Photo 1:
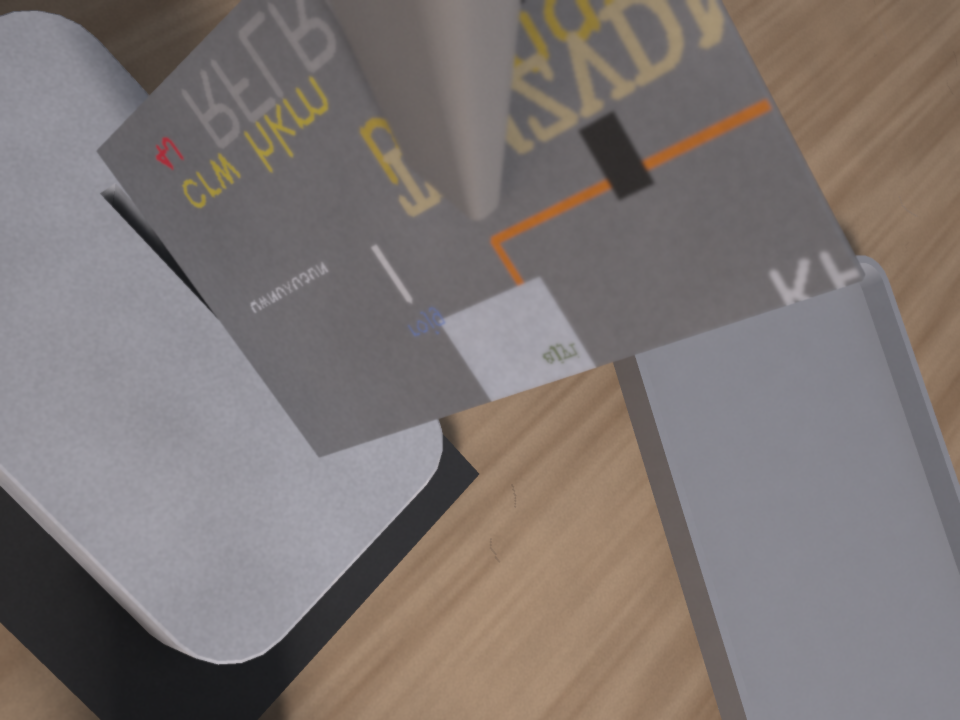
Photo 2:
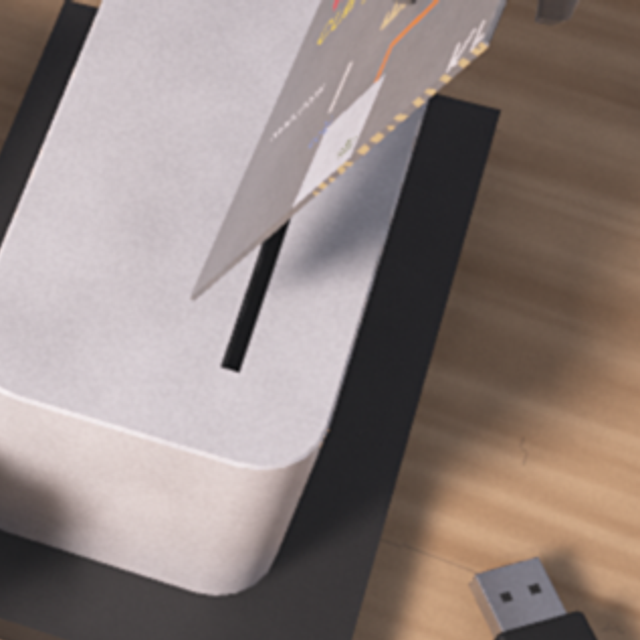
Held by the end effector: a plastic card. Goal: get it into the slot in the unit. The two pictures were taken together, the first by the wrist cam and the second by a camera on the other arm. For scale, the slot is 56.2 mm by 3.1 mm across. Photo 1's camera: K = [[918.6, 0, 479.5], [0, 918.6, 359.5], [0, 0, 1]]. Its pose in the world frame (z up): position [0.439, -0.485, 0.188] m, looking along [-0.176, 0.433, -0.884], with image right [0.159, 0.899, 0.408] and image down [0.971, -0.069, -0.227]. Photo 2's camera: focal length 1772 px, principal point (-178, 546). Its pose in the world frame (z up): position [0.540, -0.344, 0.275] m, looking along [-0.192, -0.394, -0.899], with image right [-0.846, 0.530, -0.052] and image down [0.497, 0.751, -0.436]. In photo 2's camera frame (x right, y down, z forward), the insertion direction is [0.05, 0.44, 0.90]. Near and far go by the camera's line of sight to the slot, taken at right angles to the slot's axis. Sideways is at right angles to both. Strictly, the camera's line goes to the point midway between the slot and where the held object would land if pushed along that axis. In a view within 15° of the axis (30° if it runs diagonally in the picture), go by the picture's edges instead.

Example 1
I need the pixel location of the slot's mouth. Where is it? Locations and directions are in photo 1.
(228, 317)
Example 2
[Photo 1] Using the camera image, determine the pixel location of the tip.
(214, 310)
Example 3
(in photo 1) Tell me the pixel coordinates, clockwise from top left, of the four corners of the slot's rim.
(99, 193), (115, 182), (350, 434), (338, 447)
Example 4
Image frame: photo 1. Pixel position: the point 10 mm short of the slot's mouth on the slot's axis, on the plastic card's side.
(239, 300)
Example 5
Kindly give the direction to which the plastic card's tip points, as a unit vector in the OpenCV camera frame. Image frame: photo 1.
[-0.68, 0.26, 0.68]
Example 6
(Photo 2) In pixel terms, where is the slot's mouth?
(277, 228)
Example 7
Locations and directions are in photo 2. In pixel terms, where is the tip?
(258, 149)
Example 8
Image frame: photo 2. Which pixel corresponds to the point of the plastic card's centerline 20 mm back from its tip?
(312, 94)
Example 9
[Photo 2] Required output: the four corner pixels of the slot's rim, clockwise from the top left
(312, 94), (331, 98), (239, 373), (219, 367)
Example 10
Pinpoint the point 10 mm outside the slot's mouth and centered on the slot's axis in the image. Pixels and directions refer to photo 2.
(289, 189)
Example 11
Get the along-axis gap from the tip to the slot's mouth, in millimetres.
16.8
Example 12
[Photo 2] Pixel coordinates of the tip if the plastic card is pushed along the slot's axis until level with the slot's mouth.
(240, 215)
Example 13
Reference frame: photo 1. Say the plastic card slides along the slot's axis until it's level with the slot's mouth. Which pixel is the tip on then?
(198, 338)
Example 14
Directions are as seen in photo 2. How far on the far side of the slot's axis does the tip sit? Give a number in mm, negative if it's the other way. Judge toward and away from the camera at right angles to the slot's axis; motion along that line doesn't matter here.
0.7
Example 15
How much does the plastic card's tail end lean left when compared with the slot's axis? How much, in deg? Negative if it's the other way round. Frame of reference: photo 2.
-15.8
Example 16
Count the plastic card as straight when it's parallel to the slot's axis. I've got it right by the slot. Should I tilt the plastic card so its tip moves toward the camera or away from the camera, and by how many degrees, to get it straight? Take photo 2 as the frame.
Tip toward the camera, 11.8°
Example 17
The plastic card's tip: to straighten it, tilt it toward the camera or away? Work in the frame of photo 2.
Toward, by 11.8°.
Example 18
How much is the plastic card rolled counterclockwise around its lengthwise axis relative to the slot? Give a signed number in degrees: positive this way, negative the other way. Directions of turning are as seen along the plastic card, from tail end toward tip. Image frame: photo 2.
-3.2
